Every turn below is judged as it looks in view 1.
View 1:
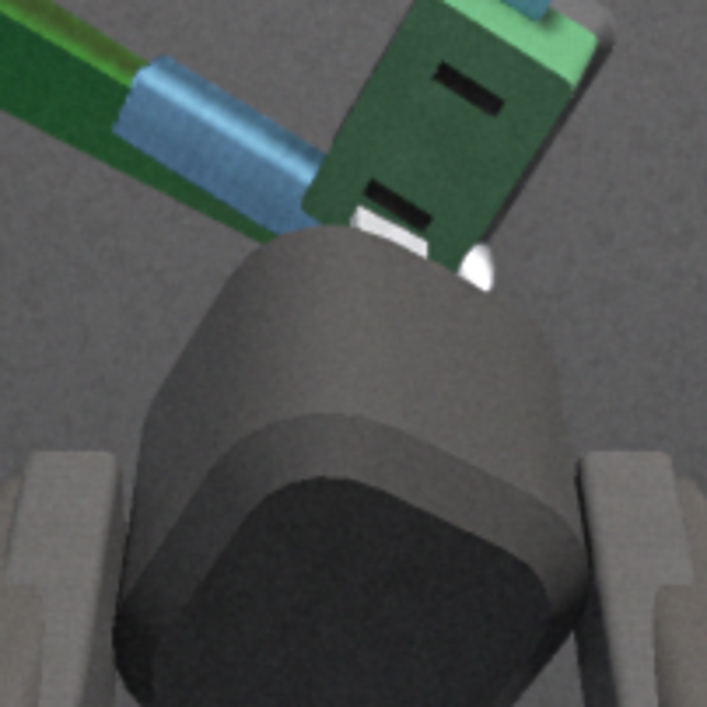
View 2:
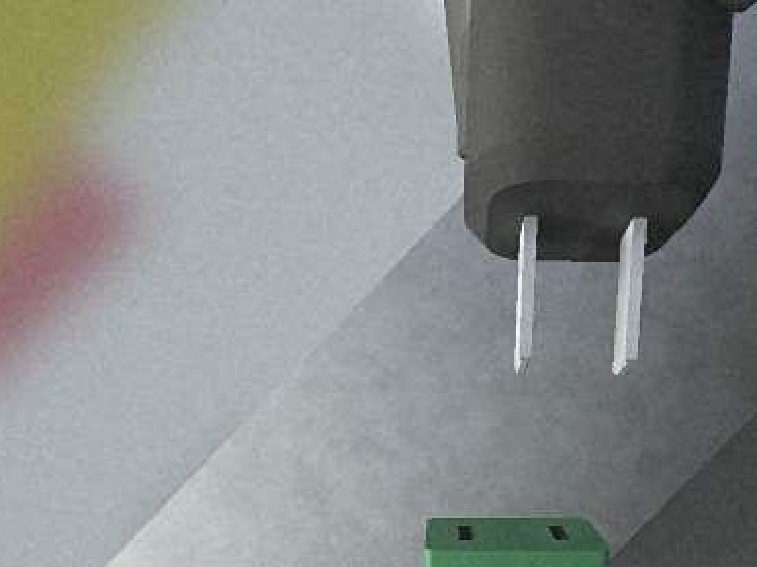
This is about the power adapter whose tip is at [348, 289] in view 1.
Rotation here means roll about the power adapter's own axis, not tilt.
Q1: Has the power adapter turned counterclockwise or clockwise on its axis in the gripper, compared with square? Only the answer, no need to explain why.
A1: clockwise

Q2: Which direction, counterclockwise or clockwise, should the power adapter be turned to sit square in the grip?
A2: counterclockwise
